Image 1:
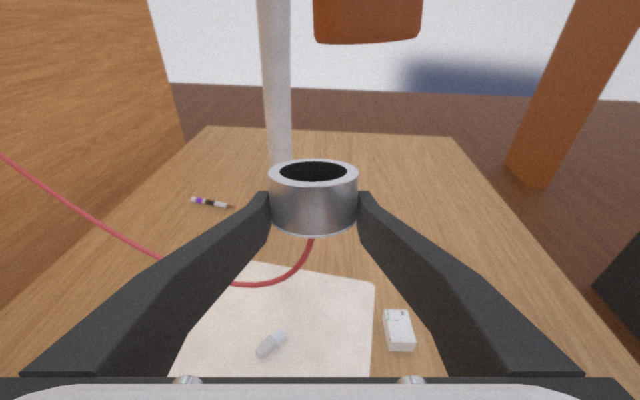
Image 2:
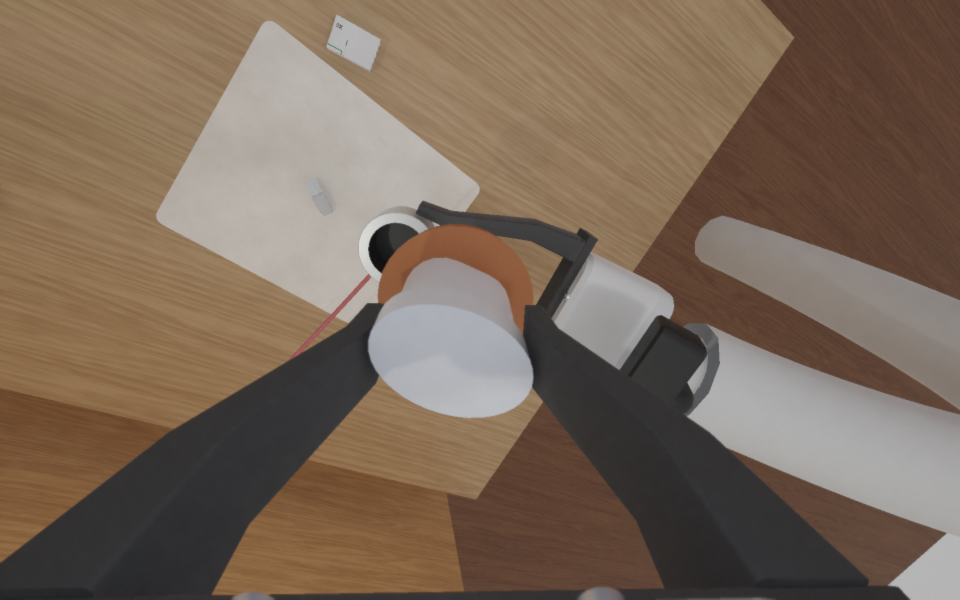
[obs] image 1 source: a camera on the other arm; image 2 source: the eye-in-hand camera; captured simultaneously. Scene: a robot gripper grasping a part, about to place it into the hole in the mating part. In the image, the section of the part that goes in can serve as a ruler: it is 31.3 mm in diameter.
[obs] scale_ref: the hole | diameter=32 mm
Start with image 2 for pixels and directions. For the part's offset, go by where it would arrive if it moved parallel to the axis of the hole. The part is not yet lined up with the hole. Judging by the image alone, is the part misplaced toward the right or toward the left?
Toward the right
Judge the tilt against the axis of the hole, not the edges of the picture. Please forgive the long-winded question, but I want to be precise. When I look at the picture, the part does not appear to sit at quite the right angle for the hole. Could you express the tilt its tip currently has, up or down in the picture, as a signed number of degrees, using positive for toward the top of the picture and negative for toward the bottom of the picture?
+2°
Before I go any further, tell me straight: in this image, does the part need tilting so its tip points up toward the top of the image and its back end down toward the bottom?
No
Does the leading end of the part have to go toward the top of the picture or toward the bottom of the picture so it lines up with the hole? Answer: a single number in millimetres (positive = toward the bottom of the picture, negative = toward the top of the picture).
2
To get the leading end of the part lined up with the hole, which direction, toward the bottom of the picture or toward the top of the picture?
down
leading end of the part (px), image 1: (365, 40)
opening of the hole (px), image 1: (313, 170)
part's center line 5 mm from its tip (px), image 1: (366, 20)
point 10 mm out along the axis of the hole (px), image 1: (313, 149)
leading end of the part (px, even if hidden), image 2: (457, 274)
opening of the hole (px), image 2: (397, 251)
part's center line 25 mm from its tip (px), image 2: (456, 296)
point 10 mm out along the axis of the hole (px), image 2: (394, 256)
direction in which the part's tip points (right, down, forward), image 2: [-0.03, -0.39, 0.92]
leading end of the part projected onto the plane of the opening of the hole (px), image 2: (459, 247)
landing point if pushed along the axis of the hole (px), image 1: (356, 194)
